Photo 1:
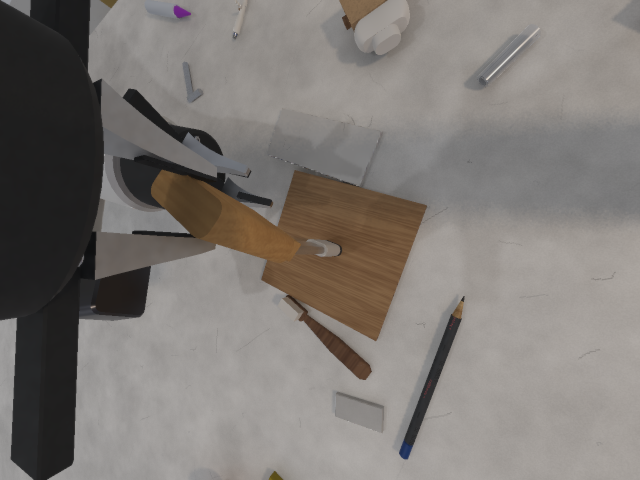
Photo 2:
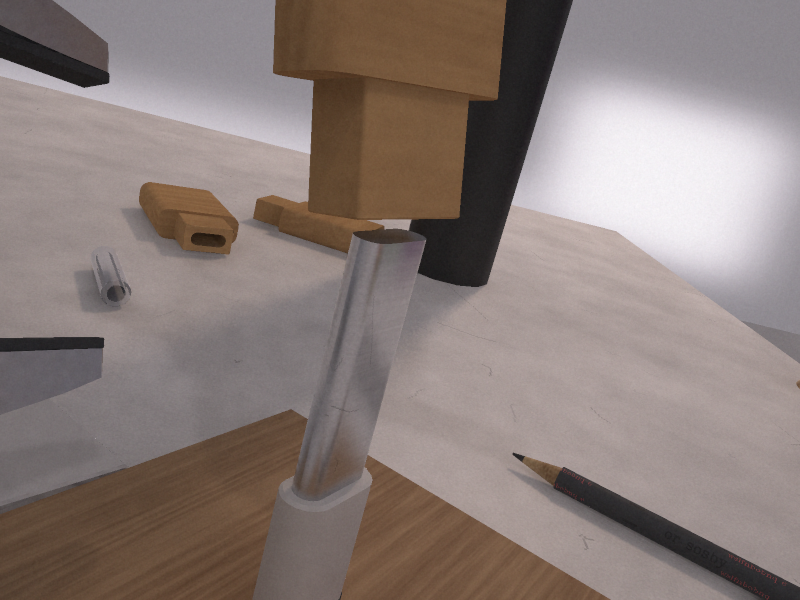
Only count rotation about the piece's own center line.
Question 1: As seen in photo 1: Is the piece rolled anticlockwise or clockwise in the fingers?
Clockwise
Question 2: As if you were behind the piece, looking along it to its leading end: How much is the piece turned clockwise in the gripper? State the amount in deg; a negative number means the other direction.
32
